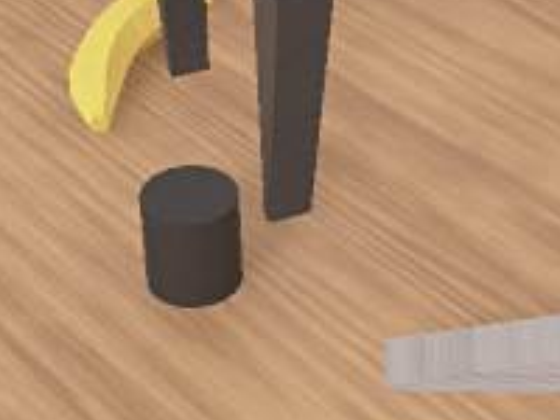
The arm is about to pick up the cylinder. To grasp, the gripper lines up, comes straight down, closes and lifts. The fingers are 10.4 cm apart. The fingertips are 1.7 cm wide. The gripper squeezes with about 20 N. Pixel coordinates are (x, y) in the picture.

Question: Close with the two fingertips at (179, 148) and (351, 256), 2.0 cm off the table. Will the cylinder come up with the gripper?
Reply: No
